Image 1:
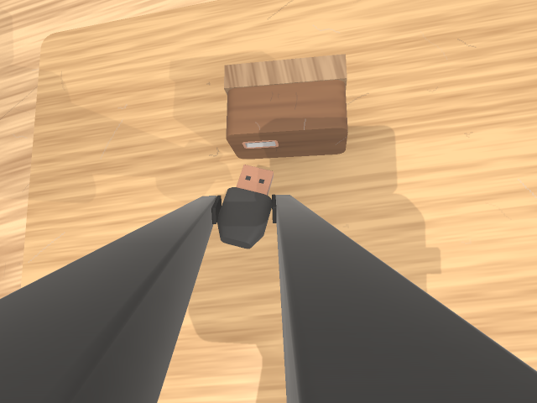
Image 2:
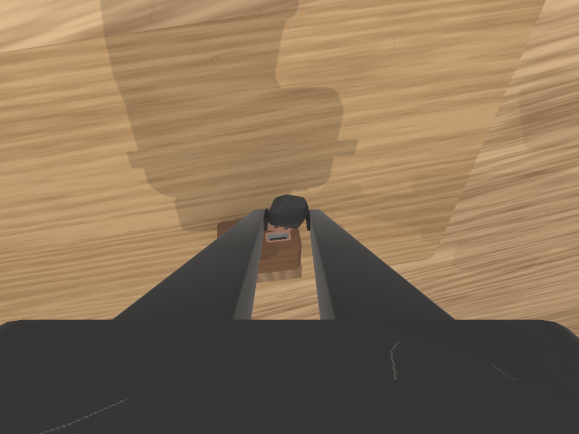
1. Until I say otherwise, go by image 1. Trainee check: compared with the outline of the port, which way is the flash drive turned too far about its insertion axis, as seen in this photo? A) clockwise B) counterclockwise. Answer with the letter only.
A

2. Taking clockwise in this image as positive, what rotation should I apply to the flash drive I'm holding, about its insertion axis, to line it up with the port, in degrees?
-8°

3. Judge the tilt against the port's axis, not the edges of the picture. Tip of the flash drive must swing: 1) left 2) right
1

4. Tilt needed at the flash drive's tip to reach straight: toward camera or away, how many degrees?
Toward, 13°

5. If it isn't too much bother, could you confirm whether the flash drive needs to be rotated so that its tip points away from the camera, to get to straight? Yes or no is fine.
No

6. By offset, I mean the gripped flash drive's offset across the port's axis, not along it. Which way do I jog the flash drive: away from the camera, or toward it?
away

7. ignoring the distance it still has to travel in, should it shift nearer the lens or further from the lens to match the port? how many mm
further from the lens, 3.8 mm

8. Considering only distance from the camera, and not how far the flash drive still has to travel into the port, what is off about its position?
It is too close to the camera

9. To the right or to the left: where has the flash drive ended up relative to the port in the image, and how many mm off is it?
To the left, 0.6 mm

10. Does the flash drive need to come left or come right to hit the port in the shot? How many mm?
Right, 0.6 mm
